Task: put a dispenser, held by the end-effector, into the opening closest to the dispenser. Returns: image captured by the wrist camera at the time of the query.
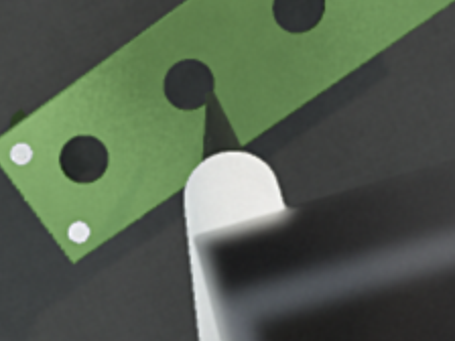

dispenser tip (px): (211,95)
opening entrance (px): (188,84)
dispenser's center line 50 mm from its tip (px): (230,194)
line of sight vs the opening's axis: 10°
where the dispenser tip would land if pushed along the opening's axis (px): (195,74)
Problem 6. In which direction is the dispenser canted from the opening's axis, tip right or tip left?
right
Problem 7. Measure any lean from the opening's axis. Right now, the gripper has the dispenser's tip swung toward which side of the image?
Right
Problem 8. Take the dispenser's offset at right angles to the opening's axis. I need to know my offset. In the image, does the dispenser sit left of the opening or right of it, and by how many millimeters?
Right of it, 1.3 mm
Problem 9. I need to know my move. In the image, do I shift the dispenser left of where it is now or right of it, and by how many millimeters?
Left of it, 1.3 mm
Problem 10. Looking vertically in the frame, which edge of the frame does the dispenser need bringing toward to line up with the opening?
The bottom edge
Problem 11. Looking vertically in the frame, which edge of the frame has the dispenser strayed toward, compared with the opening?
The top edge
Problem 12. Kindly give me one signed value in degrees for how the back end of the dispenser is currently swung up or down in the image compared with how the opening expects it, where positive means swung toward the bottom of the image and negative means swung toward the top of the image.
+8°
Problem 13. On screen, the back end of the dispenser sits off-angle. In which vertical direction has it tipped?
Down
